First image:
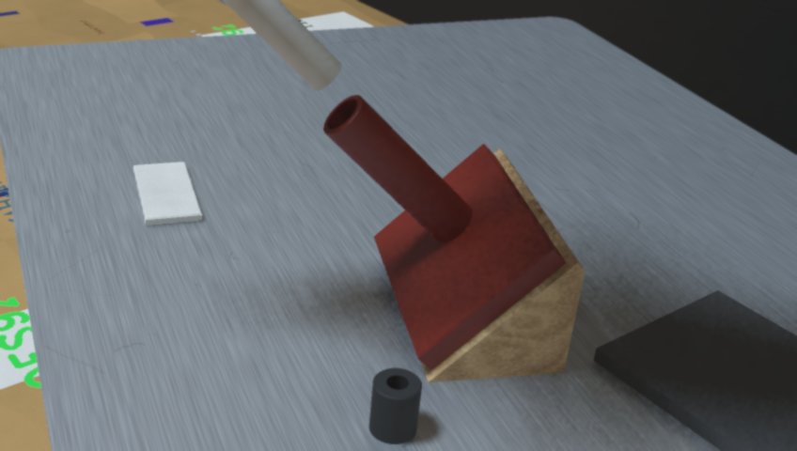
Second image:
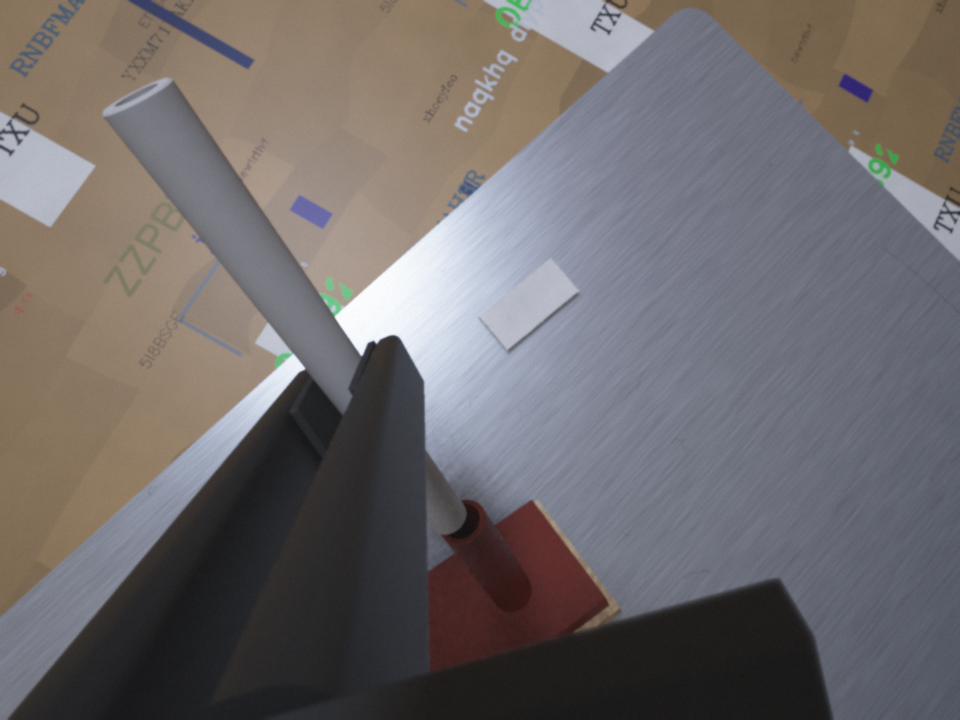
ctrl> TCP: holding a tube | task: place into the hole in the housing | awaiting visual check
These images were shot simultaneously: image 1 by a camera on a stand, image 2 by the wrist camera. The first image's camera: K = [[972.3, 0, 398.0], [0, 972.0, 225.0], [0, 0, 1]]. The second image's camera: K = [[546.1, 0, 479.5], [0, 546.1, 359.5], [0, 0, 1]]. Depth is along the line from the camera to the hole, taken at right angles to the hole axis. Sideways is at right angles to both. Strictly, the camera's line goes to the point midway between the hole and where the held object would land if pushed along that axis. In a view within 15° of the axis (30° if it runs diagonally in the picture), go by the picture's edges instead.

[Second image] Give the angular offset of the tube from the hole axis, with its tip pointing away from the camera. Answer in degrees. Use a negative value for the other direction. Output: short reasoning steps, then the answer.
If it were straight, the tube would be seen about 37° from end-on
It's seen about 37° from end-on
Its tail end leans 37 - 37 = 0°
Answer: 0

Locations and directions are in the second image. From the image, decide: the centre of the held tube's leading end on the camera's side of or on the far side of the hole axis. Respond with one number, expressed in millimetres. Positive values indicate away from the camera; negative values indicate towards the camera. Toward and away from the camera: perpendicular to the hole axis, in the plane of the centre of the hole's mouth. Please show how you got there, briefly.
The second image: tip at [448, 516], hole at [462, 521]
The first image: tip at [327, 76], hole at [342, 113]
Let g be the gap along the axis, d the offset away from the second image's camera, and s the offset to the right in the second image
s ≈ -2.7 mm
In the second image it looks 3.7 mm out along the axis: 0.58 g + 0.81 d + 0.01 s = 3.7
In the first image it looks 11.7 mm out along the axis: 0.92 g + 0.04 d + 0.4 s = 11.7
Solving: g = 14.1 mm, d = -5.5 mm
Answer: -5.5
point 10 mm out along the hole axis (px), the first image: [321, 94]
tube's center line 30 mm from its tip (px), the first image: [261, 10]
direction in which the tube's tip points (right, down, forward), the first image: [0.63, 0.59, 0.51]
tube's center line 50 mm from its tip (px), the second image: [379, 423]
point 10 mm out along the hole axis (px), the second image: [451, 506]
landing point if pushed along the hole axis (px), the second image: [463, 537]
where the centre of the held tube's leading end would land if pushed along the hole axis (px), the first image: [356, 105]
